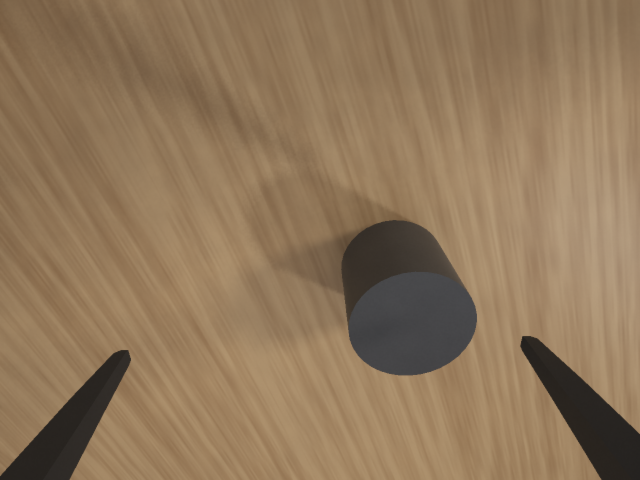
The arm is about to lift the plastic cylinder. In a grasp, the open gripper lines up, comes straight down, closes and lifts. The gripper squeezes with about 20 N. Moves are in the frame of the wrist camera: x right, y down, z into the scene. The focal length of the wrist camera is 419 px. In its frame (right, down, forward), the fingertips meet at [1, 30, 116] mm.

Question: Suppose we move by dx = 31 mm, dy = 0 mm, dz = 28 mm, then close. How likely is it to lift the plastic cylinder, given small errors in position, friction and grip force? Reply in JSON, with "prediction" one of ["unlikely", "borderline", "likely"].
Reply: {"prediction": "borderline"}

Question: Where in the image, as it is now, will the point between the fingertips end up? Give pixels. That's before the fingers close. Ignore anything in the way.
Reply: [414, 326]
